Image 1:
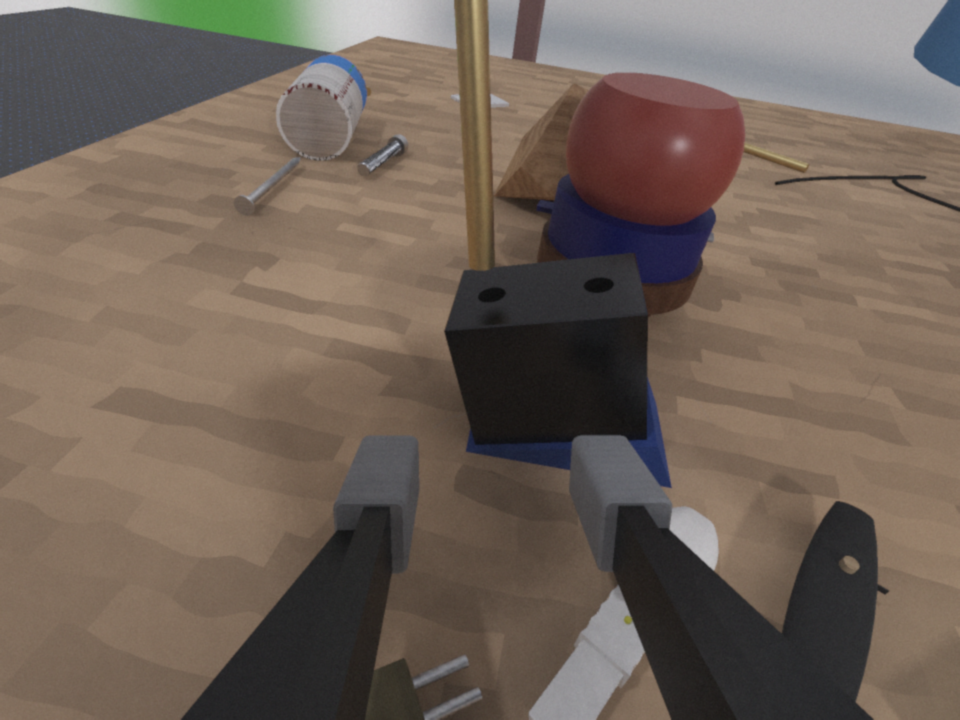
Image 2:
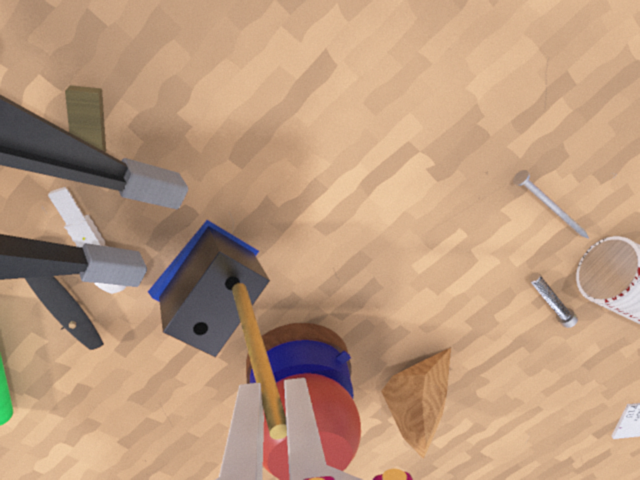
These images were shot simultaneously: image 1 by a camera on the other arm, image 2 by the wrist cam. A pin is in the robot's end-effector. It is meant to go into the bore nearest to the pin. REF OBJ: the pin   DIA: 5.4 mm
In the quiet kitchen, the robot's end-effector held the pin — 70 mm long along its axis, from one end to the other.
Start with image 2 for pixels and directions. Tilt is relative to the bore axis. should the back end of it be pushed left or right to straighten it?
right

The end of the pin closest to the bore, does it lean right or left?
It leans right.

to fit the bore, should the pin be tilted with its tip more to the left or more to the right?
left

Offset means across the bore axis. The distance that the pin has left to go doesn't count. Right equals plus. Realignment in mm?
-1.5 mm

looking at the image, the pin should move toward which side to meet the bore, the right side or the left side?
the left side

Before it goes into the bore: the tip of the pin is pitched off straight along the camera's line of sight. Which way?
Toward the lens
